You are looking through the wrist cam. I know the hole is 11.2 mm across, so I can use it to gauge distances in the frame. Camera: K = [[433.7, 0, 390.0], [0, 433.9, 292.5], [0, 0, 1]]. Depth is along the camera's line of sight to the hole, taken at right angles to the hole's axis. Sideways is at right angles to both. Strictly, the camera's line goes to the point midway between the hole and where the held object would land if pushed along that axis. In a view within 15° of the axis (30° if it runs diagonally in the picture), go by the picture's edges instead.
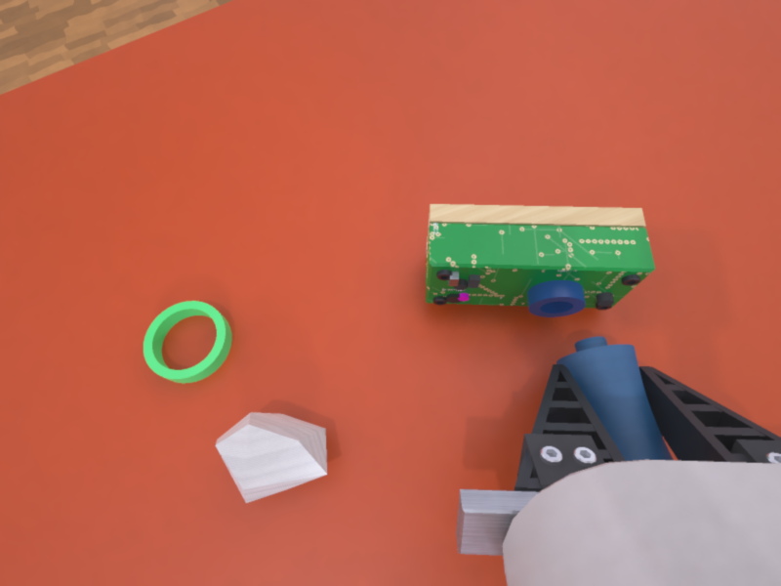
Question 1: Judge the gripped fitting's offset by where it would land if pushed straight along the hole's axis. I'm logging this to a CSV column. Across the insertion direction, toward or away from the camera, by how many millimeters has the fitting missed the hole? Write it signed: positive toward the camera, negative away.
-7
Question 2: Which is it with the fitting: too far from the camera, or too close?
Too far from the camera, 7 mm.
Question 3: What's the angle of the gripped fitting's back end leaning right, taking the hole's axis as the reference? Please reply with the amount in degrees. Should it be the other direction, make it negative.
+8.4
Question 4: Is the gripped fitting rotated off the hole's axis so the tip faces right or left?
Left
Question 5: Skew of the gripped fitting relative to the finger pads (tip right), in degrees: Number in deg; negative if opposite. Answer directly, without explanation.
-8.3
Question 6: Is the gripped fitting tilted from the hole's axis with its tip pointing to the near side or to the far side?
Near side
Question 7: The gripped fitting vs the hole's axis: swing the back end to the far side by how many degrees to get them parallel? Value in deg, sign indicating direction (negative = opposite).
-4.2
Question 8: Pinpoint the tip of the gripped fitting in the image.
(589, 341)
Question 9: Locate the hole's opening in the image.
(556, 307)
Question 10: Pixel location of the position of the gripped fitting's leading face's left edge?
(574, 344)
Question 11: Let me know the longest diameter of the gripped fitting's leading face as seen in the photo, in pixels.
31
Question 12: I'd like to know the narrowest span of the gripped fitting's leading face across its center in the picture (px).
6
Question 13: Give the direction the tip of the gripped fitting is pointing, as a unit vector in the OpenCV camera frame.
[-0.11, -0.91, 0.40]
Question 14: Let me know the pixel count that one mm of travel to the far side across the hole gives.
1.1
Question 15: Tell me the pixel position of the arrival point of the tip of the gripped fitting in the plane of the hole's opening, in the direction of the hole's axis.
(585, 312)
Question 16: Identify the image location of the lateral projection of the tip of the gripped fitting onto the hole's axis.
(559, 336)
